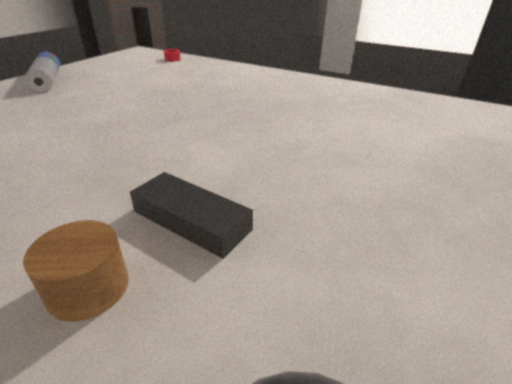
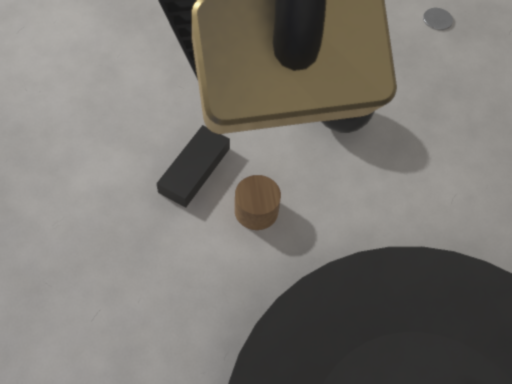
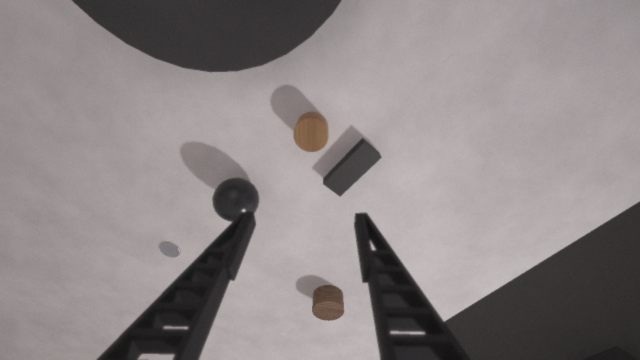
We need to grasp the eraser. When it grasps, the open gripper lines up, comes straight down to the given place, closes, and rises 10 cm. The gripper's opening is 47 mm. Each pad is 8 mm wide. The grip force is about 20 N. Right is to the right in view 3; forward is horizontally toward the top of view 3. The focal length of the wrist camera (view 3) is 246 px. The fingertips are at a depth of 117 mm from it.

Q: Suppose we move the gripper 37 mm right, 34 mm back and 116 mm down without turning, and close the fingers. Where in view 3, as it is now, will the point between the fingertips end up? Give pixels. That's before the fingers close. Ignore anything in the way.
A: (354, 171)

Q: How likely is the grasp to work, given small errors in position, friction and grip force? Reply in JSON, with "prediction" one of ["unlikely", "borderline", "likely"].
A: {"prediction": "borderline"}

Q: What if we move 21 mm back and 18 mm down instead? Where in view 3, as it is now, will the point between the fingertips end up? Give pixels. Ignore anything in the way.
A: (308, 228)

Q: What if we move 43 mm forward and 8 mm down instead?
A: (303, 125)
